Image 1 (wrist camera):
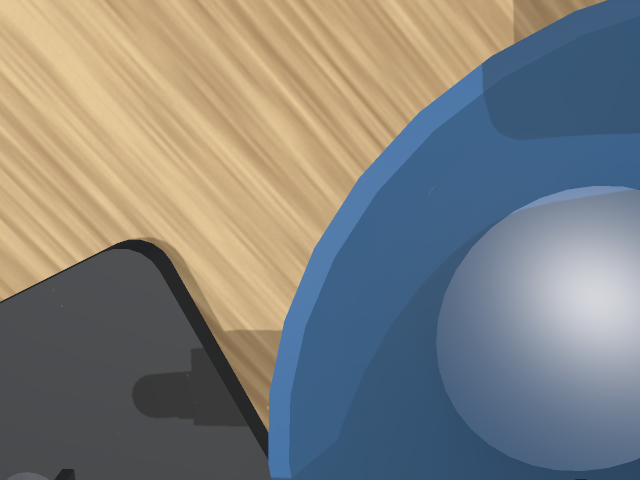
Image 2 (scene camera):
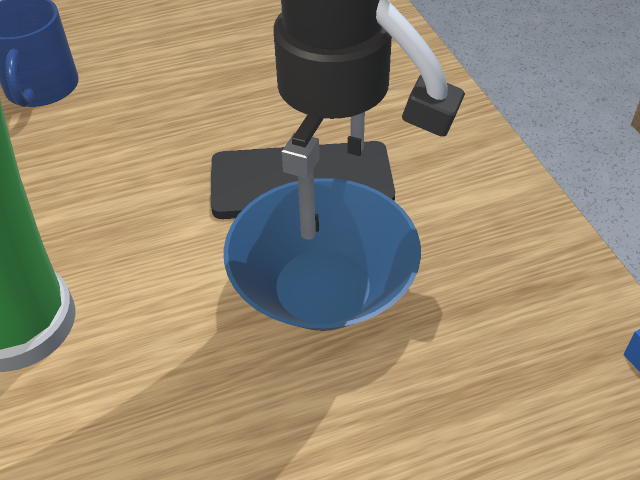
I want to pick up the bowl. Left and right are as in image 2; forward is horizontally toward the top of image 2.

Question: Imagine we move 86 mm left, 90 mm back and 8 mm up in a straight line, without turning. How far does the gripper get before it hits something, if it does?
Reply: About 46 mm
